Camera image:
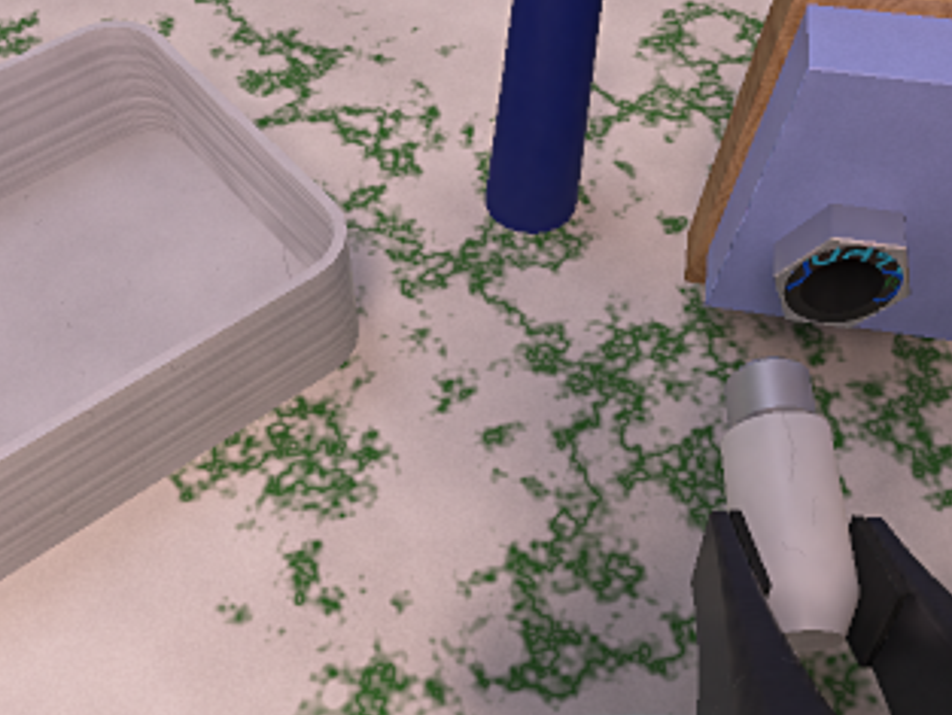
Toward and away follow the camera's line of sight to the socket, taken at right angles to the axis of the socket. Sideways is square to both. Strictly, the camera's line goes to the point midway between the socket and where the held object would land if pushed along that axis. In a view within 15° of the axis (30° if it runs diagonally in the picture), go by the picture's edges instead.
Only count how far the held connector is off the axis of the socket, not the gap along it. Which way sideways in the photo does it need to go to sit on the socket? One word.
right
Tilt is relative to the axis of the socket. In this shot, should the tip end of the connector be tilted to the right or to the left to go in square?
It should be tilted to the right.
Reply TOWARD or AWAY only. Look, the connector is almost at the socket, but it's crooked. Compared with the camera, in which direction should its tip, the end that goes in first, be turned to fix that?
AWAY
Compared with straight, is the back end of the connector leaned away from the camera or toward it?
Away from the camera
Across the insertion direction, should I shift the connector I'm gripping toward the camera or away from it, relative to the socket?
I should shift it away from the camera.
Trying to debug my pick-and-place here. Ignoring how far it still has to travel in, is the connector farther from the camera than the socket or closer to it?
Closer
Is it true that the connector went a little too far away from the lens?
No
